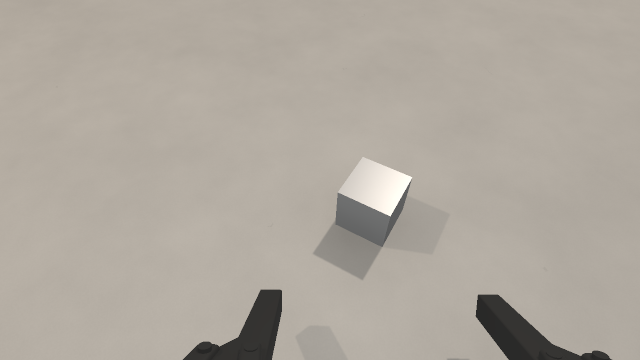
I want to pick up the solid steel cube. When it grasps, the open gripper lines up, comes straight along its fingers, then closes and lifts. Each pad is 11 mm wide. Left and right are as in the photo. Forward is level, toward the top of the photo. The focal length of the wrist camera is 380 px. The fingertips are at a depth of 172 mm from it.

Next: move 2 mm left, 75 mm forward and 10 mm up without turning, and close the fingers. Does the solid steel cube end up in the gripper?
No

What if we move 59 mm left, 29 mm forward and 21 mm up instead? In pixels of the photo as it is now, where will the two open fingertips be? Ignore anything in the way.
(154, 221) and (346, 225)
